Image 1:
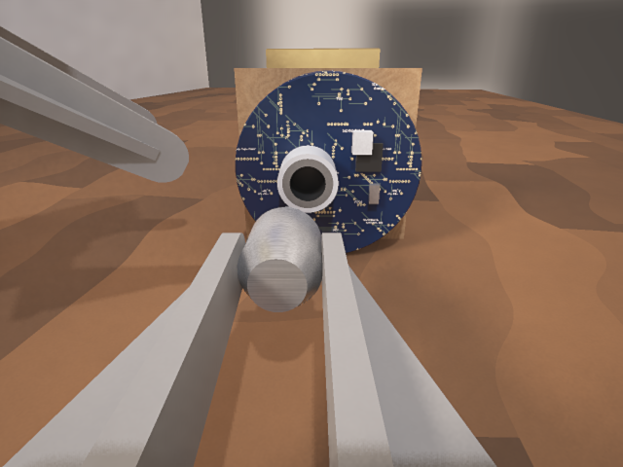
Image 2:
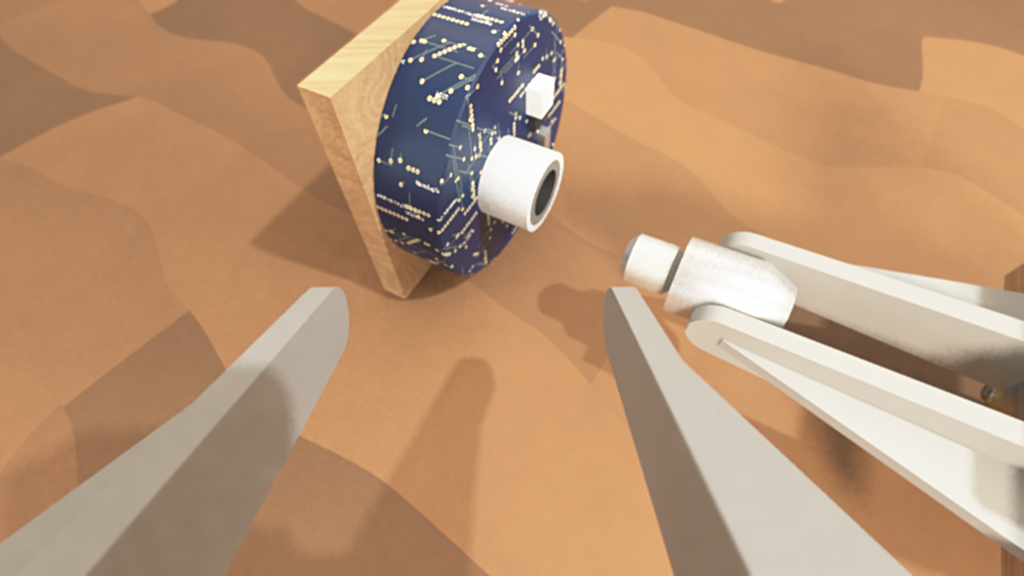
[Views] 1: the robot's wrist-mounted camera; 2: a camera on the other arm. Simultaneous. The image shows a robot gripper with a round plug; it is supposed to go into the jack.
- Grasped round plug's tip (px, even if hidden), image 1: [289, 225]
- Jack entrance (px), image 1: [307, 184]
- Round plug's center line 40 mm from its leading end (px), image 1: [277, 286]
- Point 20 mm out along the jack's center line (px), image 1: [307, 201]
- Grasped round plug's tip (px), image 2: [626, 255]
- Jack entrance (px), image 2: [545, 193]
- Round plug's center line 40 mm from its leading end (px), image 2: [783, 312]
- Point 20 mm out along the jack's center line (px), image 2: [613, 218]
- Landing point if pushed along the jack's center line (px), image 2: [535, 219]
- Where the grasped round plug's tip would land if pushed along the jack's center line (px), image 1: [292, 197]
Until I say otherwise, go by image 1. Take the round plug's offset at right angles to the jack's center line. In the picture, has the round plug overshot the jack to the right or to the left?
It has overshot to the left.
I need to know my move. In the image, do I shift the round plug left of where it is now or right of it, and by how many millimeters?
Right of it, 5 mm
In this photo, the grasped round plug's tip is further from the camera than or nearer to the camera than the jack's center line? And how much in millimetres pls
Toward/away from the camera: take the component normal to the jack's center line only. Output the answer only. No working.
Further, 6 mm
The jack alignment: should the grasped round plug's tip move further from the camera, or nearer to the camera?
Nearer
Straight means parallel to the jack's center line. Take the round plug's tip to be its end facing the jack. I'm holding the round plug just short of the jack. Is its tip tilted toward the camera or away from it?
Away from the camera.
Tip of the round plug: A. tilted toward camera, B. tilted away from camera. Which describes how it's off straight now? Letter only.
B
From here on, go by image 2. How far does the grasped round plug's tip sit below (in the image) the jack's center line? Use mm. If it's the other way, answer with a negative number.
8
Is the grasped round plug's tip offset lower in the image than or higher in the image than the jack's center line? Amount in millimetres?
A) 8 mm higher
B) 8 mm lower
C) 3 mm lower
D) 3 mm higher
B
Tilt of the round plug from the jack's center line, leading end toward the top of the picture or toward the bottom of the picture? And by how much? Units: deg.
Down, 2°
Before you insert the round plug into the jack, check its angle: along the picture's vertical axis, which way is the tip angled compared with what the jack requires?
Down
